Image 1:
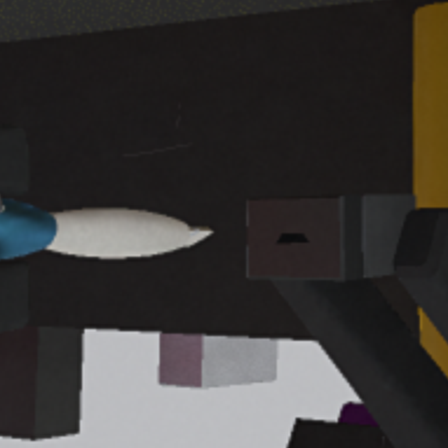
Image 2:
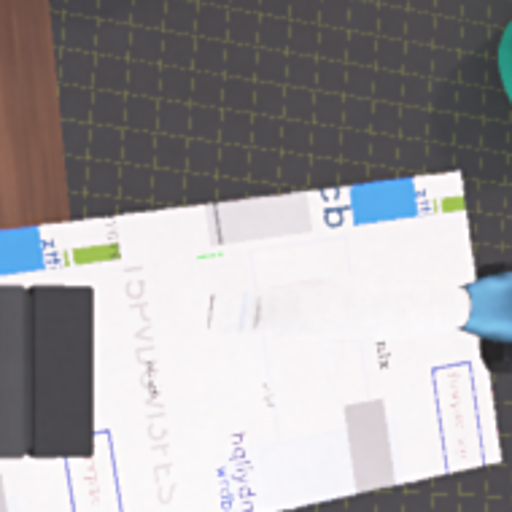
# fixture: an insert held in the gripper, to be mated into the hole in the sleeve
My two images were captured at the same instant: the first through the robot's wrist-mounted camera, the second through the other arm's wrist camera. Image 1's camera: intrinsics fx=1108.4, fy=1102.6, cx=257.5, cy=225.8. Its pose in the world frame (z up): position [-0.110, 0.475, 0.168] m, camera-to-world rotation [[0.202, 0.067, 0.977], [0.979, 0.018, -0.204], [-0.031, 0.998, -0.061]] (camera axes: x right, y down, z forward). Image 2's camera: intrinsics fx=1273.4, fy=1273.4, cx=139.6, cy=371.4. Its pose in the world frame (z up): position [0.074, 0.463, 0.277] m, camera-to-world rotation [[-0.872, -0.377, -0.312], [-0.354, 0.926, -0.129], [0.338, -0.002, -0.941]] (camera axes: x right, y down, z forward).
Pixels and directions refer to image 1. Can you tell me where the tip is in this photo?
x=200, y=236
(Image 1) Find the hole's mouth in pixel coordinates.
x=292, y=238
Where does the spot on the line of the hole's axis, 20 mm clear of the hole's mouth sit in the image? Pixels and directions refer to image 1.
x=206, y=243
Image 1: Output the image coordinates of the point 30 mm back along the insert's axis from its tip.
x=30, y=230
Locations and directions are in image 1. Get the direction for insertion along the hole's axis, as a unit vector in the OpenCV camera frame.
[0.56, -0.02, 0.83]
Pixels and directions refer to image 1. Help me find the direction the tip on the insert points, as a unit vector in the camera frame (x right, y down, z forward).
[0.58, 0.03, 0.81]
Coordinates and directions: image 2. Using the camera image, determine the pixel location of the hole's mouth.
x=82, y=371
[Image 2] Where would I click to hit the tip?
x=210, y=311
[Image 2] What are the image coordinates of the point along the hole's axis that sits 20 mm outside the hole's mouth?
x=278, y=371
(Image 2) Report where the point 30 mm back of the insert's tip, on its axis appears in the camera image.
x=475, y=307
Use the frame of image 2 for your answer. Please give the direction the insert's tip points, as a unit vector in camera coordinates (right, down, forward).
[-0.95, 0.03, -0.30]
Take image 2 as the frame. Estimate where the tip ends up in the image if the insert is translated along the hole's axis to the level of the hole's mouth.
x=80, y=309
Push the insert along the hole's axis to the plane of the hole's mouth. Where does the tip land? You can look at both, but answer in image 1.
x=256, y=233
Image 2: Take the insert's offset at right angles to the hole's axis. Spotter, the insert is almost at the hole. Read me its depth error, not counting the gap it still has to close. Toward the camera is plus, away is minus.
-1 mm
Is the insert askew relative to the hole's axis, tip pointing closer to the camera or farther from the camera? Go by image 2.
Closer
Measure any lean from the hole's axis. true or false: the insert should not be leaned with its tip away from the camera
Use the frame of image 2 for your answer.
false
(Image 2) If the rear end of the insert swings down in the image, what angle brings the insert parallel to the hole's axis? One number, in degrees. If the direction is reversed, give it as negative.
1
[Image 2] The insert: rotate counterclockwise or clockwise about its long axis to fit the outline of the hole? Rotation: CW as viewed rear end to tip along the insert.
Clockwise
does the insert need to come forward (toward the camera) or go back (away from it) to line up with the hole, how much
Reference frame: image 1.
forward, 6 mm
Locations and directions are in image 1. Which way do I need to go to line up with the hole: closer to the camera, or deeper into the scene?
Closer to the camera.
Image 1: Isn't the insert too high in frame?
Yes
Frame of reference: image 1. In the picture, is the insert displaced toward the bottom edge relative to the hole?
No
